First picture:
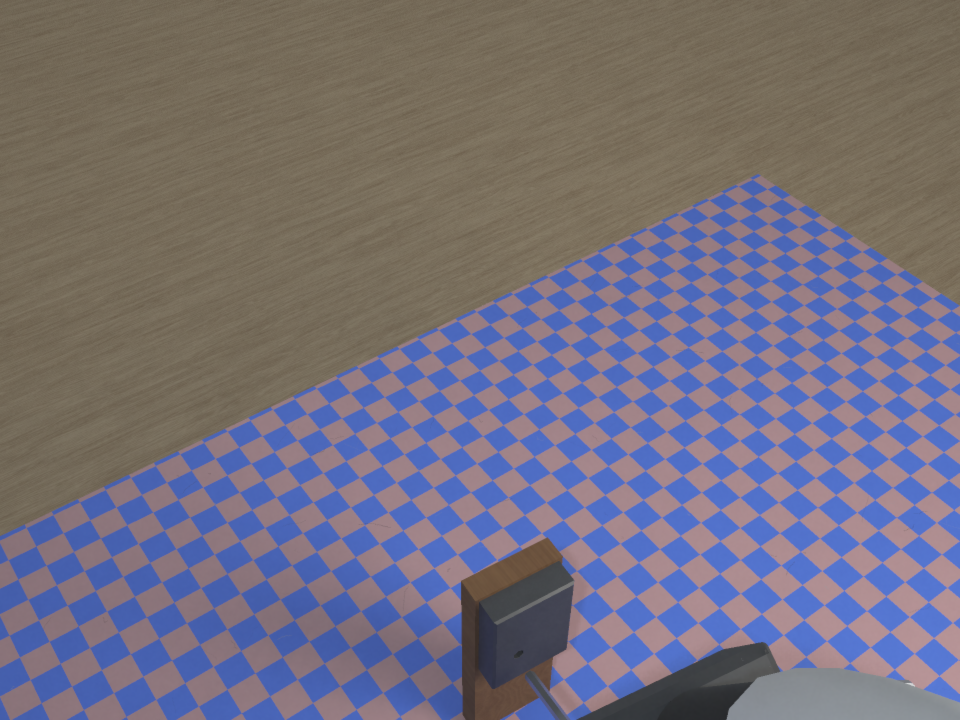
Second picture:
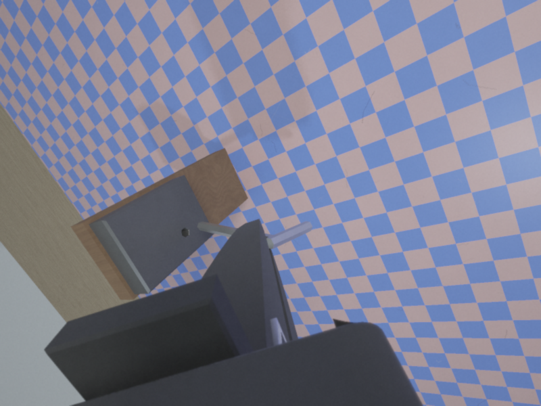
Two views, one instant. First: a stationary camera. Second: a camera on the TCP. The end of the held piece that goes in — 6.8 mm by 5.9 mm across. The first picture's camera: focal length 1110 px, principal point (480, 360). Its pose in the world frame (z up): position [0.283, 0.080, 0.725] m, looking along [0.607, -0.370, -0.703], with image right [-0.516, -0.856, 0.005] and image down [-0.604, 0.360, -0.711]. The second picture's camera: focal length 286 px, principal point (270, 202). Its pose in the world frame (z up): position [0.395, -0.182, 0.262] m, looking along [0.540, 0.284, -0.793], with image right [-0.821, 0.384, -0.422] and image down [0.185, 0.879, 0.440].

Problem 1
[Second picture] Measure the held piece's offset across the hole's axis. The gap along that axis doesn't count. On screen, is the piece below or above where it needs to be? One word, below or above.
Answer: above
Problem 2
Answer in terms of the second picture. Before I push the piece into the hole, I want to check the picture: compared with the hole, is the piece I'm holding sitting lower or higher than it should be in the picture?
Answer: higher
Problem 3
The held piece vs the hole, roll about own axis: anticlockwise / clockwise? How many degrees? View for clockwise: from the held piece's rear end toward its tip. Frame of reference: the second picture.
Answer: Unclear from this view: somewhere between 26° clockwise and 2° anticlockwise. I'd look again from closer, or from another side.
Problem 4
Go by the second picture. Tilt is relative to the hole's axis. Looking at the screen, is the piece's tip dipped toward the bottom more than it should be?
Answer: No
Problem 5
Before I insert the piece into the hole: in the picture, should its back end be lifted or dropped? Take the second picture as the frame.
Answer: Lifted
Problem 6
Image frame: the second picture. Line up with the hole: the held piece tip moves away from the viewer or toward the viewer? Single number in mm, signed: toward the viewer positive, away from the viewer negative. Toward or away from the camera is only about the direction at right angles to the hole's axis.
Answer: 5.9
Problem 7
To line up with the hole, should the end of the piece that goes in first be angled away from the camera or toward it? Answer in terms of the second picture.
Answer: toward
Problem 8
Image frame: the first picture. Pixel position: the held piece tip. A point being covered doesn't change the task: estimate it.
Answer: (529, 674)
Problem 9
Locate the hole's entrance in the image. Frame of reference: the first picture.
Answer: (518, 654)
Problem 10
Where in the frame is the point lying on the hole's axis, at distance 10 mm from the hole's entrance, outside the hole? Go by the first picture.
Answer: (527, 667)
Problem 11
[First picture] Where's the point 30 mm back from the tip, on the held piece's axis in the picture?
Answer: (552, 705)
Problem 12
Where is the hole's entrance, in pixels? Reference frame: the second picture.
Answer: (185, 232)
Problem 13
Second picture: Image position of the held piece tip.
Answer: (200, 225)
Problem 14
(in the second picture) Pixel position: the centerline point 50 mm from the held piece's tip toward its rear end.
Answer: (239, 233)
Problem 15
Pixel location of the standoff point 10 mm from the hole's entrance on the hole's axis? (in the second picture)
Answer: (194, 230)
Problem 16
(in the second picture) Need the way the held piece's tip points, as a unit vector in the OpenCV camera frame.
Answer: [-0.67, -0.04, 0.74]
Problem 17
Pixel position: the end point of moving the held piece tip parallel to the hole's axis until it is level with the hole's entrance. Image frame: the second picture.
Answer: (190, 227)
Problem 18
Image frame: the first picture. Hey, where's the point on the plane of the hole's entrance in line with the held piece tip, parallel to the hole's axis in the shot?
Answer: (518, 659)
